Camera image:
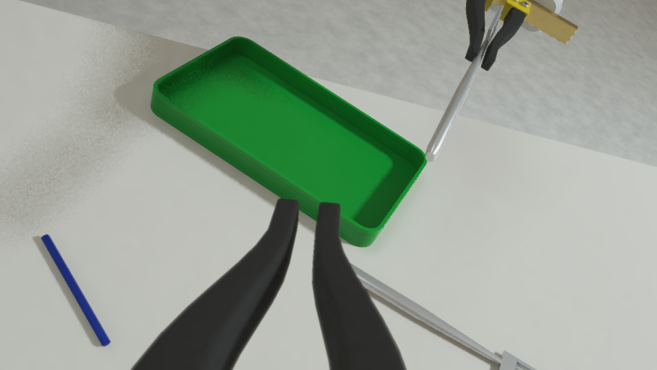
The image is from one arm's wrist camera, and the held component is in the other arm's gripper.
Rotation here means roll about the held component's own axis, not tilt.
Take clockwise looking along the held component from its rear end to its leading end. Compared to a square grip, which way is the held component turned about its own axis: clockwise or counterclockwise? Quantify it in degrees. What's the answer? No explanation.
Clockwise, 15°
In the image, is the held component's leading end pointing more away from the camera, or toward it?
Toward
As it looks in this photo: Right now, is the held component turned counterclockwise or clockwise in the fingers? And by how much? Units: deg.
Counterclockwise, 15°
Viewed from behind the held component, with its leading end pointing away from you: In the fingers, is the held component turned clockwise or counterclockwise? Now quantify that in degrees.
Clockwise, 15°
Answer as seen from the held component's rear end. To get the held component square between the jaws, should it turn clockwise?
No
